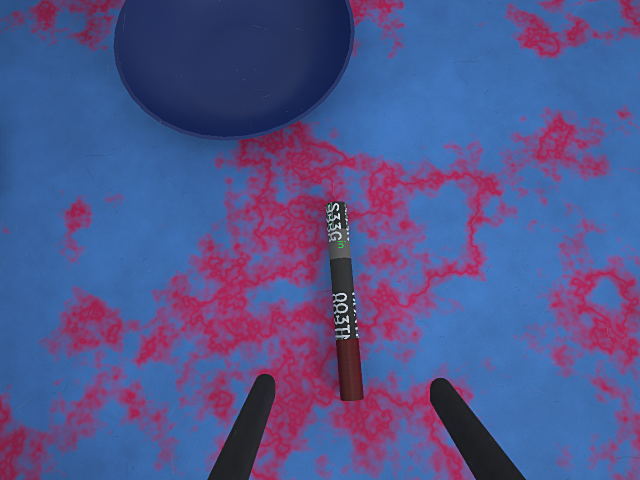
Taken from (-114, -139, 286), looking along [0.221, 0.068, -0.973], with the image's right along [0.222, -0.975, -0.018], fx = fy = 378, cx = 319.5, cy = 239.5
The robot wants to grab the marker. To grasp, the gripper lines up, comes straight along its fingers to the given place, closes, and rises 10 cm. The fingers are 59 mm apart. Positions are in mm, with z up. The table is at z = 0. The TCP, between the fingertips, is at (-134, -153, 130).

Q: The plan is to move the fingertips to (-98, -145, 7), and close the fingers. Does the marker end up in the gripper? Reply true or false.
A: true
